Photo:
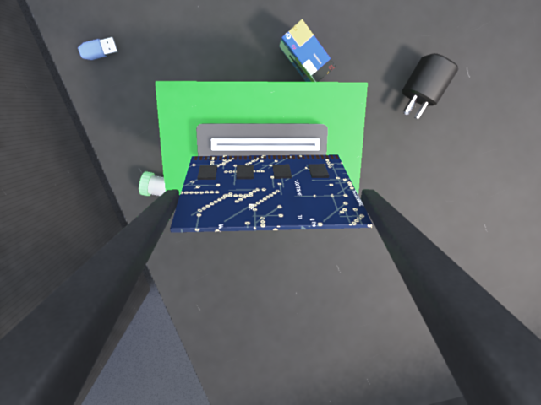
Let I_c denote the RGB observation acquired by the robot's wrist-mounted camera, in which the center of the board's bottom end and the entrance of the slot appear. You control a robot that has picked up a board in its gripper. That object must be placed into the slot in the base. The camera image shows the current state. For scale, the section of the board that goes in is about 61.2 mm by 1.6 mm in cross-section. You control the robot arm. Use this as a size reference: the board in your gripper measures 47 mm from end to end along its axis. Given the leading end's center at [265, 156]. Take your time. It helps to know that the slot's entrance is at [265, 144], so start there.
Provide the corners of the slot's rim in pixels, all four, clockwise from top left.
[216, 143], [314, 143], [314, 146], [216, 146]
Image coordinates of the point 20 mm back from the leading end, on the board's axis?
[268, 181]
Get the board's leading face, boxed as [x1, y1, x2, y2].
[194, 154, 335, 159]
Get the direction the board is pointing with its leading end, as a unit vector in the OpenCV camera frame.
[-0.06, -0.58, 0.81]
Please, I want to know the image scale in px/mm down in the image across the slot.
1.6
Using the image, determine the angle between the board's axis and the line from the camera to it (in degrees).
28
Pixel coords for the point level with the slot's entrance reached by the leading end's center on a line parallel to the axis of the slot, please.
[264, 140]
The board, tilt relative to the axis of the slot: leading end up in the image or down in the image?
up
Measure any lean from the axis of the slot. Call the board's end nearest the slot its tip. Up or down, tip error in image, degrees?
Up 19°
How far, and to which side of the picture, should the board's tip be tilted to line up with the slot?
2° to the right
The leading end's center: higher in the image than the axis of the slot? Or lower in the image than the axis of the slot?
higher
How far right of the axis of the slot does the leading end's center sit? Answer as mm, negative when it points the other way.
-1
